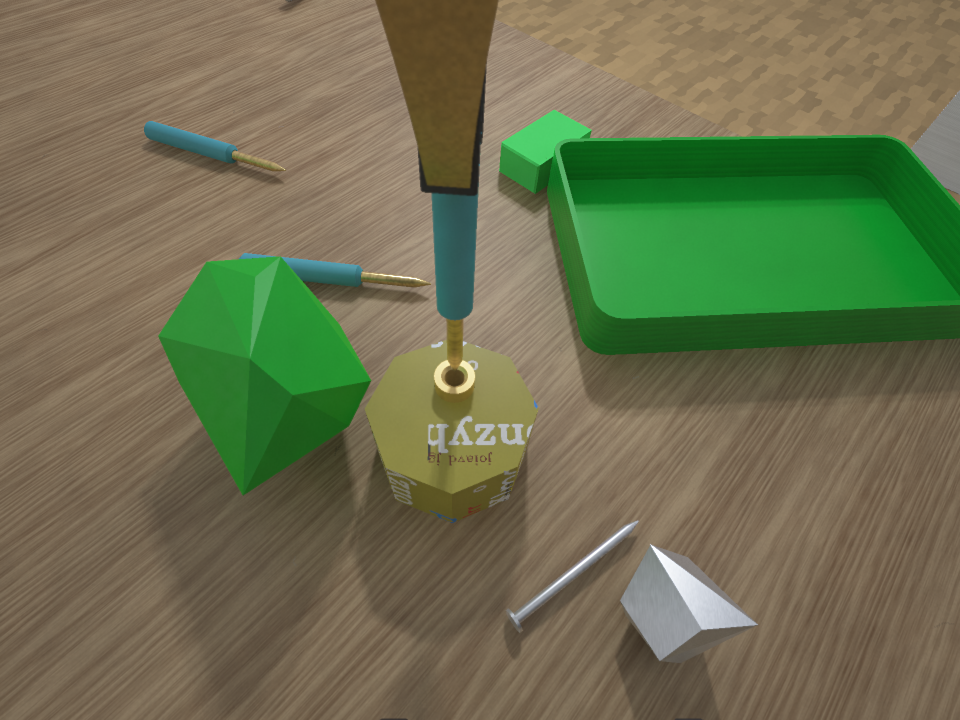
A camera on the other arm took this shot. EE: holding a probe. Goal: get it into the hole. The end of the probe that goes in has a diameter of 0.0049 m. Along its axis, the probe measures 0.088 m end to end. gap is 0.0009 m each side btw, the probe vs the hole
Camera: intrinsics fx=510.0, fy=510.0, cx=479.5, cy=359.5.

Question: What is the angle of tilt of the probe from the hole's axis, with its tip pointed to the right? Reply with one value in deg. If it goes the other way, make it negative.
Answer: 0
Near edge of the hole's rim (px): (454, 384)
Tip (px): (454, 370)
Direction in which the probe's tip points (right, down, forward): [-0.04, 0.54, 0.84]
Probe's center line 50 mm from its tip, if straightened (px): (454, 263)

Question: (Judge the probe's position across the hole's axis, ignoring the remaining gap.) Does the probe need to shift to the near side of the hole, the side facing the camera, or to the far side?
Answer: near
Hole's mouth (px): (454, 375)
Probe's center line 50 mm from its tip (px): (454, 263)
